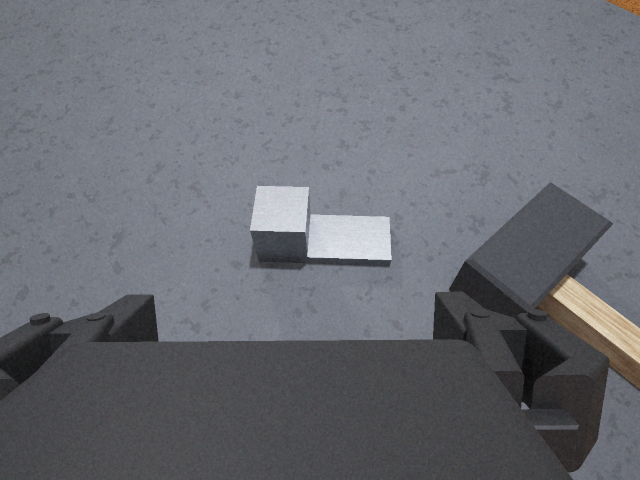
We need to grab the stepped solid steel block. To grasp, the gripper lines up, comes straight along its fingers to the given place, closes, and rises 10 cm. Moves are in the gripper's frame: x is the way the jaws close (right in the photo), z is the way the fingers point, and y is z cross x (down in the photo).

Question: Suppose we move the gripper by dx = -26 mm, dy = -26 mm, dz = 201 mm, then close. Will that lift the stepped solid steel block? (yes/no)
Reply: yes

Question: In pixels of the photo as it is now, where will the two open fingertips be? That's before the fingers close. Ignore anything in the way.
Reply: (219, 183) and (336, 182)

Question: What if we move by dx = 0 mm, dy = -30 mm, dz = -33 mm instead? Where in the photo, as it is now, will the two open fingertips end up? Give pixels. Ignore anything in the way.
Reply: (92, 262) and (474, 259)

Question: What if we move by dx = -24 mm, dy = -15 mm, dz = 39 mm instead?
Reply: (131, 247) and (353, 245)

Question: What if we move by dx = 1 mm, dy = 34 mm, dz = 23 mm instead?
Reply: (189, 376) and (417, 375)

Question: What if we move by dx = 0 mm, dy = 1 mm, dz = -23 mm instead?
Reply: (125, 359) and (454, 356)
